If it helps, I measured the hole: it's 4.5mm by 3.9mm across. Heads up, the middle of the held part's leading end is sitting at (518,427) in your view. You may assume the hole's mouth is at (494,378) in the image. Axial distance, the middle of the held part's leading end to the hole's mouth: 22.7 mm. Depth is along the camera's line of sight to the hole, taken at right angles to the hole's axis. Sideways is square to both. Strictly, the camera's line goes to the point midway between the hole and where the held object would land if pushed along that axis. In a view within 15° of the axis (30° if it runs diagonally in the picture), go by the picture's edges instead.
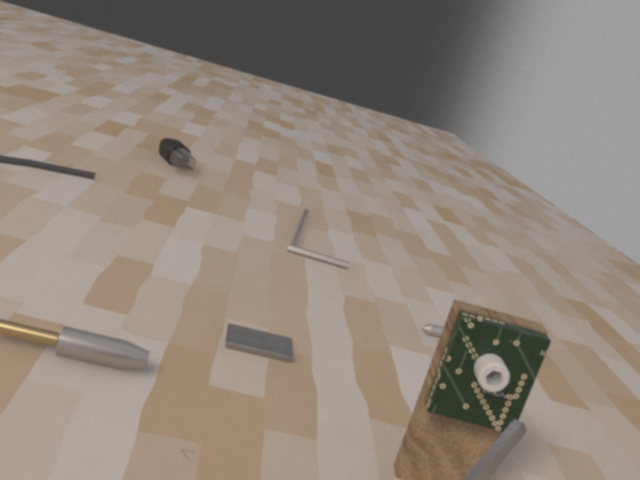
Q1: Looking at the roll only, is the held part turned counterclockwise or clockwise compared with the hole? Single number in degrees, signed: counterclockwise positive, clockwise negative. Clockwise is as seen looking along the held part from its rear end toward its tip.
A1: 16
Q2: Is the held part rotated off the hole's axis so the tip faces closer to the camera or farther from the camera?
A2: Farther
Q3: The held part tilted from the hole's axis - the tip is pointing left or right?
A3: Right
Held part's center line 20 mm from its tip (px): (483,469)
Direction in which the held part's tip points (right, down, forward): [0.55, -0.19, 0.81]
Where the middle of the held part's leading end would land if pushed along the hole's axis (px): (494,378)
